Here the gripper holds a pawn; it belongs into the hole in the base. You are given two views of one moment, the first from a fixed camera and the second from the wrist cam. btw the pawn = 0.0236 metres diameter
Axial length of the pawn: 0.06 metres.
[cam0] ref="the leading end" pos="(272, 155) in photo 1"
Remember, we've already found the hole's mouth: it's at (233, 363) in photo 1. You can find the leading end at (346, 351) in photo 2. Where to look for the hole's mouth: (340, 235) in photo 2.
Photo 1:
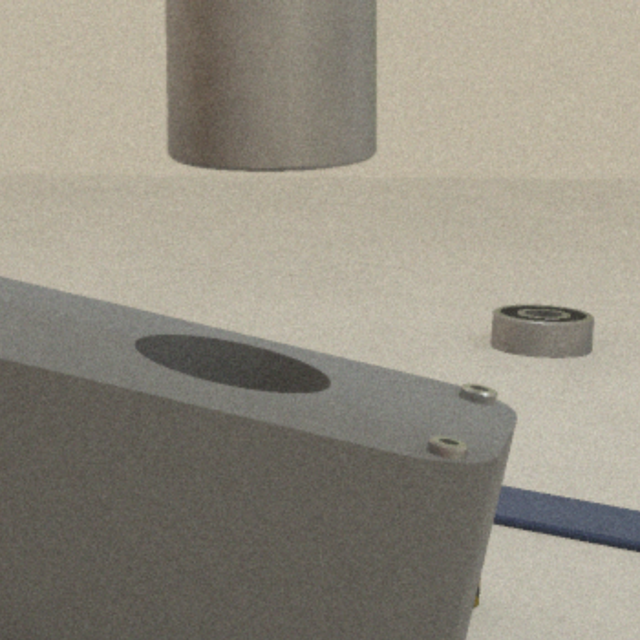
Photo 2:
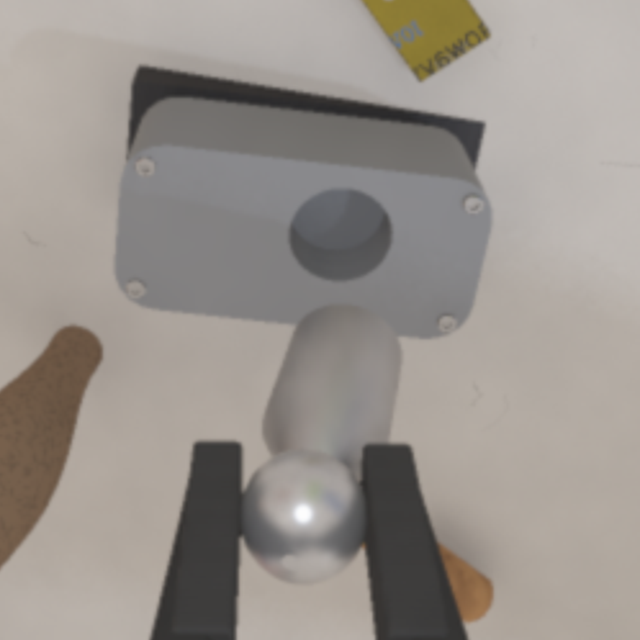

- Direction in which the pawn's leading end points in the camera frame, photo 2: [0.22, -0.38, 0.90]
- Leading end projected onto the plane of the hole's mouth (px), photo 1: (224, 387)

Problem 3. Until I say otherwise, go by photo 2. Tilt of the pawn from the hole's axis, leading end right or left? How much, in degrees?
Right, 11.9 deg

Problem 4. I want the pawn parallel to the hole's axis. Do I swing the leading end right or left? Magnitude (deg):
Left, 11.9 deg
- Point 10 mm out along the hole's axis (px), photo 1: (249, 282)
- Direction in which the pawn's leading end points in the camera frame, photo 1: [0.02, 0.96, 0.27]

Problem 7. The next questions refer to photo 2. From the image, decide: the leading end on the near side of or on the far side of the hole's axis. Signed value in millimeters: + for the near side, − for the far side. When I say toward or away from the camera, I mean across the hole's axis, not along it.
-13.4
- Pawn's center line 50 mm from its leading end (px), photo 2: (302, 518)
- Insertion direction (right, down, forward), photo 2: [0.01, -0.38, 0.92]
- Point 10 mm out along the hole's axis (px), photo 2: (343, 255)
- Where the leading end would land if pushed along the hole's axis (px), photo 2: (338, 287)
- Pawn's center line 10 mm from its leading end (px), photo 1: (271, 66)
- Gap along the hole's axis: 27.4 mm
